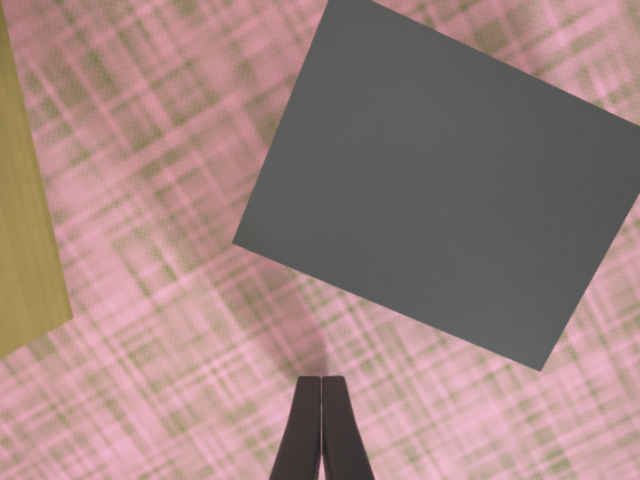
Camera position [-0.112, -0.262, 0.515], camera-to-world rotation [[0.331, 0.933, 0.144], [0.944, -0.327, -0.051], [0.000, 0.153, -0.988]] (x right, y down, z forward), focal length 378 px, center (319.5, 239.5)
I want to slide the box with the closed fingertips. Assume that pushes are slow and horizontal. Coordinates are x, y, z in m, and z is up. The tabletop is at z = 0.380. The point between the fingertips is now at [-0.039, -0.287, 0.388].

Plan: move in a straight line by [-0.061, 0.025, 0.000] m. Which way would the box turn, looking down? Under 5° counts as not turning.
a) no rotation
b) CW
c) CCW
b

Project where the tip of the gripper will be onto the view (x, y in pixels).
[333, 214]

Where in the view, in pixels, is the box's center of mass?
[426, 191]

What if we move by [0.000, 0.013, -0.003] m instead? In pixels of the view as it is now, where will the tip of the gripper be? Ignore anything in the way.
[355, 379]

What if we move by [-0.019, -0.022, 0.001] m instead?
[245, 369]
